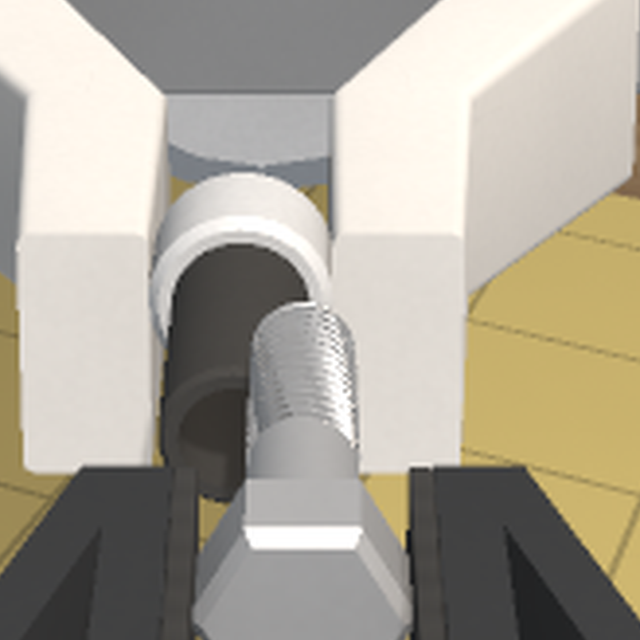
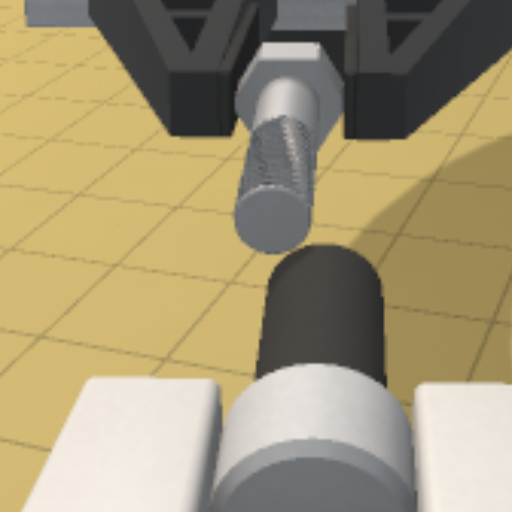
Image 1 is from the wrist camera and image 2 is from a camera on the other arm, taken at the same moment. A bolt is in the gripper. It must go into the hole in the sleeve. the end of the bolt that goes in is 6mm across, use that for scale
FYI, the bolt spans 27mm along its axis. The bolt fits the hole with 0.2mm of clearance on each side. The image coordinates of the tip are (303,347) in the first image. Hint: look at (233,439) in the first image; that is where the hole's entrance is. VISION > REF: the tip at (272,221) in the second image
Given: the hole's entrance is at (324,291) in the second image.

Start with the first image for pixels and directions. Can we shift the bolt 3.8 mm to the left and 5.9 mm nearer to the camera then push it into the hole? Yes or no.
No. That move goes the wrong way. Shift the bolt 3.8 mm to the left and 5.9 mm further from the camera. Then guide it straight in.
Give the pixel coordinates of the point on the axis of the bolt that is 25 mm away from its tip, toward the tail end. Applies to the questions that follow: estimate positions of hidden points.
(303,607)
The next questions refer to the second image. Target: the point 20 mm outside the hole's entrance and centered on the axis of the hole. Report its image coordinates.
(330,171)
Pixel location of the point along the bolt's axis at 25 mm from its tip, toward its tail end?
(291,91)
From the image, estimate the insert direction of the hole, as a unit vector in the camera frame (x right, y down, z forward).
[-0.02, 0.31, -0.95]
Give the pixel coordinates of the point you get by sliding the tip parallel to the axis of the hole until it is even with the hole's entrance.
(272,222)
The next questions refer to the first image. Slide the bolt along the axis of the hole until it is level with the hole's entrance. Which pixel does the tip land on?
(303,346)
